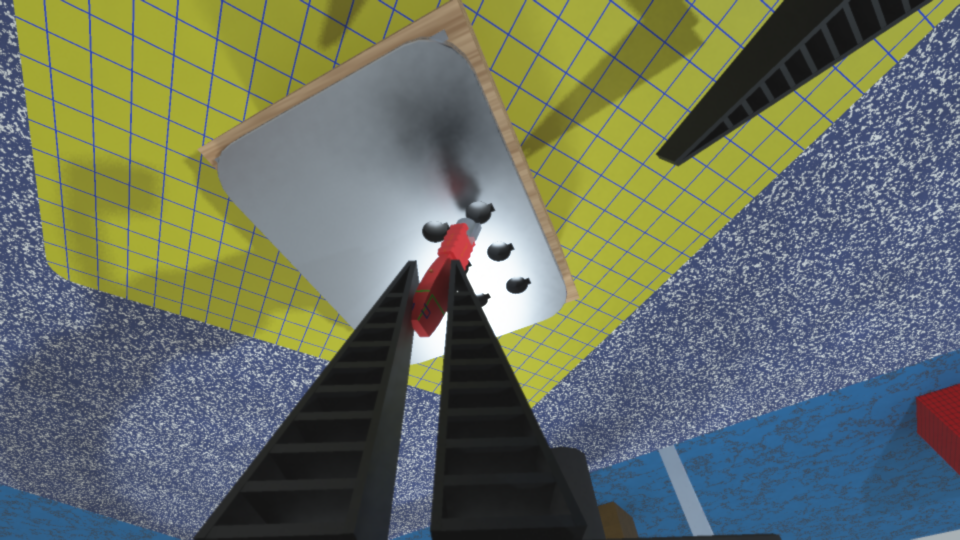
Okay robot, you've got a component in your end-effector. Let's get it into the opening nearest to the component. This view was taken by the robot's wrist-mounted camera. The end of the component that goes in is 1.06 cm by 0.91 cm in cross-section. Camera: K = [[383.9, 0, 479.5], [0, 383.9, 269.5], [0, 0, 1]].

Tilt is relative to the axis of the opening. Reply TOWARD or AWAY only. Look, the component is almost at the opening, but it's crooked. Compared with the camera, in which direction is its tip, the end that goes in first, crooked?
TOWARD
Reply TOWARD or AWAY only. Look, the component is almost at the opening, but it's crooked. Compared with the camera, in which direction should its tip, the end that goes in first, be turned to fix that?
AWAY
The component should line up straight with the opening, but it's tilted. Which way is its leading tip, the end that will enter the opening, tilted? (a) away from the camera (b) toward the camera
b
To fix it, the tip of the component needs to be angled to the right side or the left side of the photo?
It needs to be angled to the left side.
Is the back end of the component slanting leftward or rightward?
It slants leftward.
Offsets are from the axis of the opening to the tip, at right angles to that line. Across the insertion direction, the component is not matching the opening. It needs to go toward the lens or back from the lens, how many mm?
Toward the lens, 1.5 mm.
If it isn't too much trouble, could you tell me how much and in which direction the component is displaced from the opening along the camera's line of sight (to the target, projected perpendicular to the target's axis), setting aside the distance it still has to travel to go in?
1.5 mm away from the camera
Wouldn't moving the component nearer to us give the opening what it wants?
Yes
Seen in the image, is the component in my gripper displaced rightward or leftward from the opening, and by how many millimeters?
Leftward, 4.5 mm
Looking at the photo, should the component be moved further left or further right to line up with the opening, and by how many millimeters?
Further right, 4.5 mm
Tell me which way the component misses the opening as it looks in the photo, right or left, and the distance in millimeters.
Left, 4.5 millimeters
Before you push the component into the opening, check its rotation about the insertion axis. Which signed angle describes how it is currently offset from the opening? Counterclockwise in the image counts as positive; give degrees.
-5°
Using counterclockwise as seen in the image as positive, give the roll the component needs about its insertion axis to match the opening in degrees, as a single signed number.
5
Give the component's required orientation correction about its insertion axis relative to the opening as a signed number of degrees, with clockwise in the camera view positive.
-5°
